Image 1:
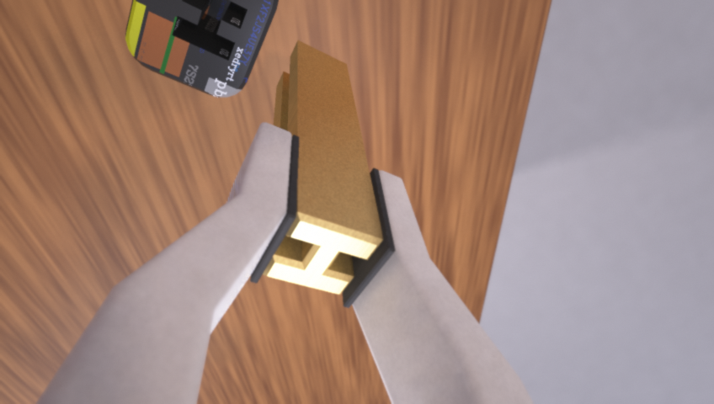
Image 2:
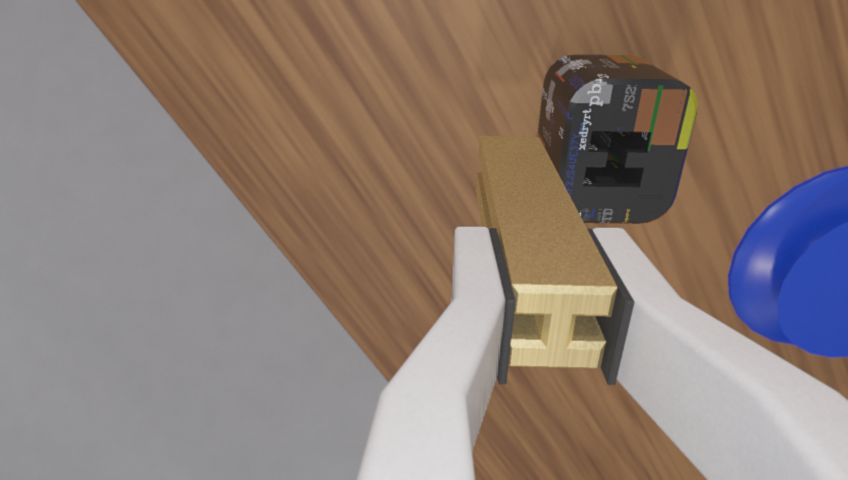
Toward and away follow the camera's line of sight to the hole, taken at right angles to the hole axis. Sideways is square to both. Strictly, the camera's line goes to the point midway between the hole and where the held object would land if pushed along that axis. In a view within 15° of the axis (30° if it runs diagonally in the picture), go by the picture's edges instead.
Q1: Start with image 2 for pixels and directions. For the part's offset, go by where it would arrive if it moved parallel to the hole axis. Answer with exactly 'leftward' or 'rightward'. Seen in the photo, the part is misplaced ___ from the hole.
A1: leftward
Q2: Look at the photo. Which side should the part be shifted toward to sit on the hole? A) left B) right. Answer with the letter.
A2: B
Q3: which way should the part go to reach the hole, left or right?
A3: right
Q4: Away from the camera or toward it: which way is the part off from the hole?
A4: toward
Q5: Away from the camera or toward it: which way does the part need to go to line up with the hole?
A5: away
